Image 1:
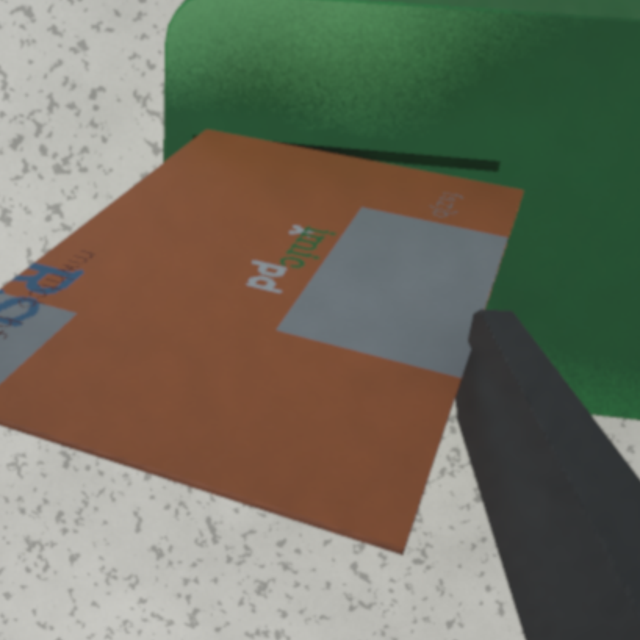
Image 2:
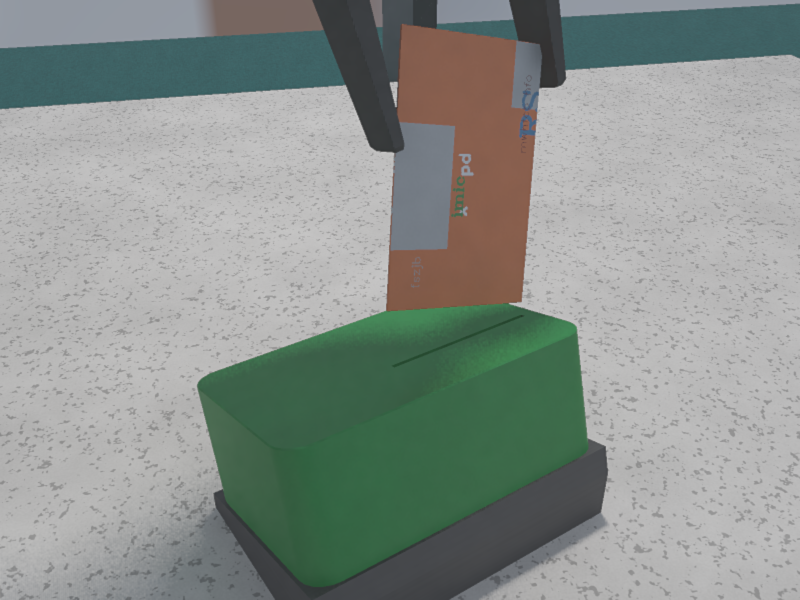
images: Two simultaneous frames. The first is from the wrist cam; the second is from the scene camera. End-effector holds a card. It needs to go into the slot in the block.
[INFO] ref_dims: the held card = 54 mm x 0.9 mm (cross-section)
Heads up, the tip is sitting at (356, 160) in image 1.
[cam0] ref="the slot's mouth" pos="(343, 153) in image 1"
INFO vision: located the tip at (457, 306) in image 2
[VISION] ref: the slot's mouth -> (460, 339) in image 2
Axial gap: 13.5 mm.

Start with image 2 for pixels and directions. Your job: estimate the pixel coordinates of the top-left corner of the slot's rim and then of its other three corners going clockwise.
(391, 365), (520, 314), (524, 316), (395, 367)

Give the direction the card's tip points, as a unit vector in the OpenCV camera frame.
[-0.05, 0.98, 0.18]

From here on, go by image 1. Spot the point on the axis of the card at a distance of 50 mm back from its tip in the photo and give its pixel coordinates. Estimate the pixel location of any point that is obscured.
(251, 291)

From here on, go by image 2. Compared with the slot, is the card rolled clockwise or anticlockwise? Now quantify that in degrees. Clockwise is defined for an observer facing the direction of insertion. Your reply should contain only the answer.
Clockwise, 1°

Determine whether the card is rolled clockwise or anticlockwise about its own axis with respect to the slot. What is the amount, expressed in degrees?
Clockwise, 1°

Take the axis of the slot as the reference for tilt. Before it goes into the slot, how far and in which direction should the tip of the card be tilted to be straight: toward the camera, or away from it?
8° away from the camera

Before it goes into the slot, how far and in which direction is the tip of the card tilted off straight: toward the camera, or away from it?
8° toward the camera

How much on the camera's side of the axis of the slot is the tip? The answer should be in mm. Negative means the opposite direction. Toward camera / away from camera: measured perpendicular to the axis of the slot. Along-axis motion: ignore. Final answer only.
4.5

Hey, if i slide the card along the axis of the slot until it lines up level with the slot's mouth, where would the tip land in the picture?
(462, 344)

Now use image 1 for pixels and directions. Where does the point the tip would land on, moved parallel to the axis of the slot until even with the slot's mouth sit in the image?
(357, 133)

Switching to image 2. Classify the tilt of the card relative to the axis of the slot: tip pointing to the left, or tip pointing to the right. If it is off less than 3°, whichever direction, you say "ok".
Left

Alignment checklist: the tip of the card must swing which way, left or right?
right

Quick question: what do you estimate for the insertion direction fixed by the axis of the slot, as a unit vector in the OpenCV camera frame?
[0.16, 0.94, 0.31]

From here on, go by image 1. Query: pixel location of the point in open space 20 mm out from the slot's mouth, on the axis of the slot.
(340, 196)

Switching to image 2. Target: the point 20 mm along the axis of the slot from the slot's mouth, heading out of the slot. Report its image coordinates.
(452, 284)

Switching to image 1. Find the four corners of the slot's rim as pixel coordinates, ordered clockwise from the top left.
(194, 134), (498, 161), (496, 172), (193, 145)

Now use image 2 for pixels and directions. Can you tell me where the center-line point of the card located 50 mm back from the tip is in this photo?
(467, 152)
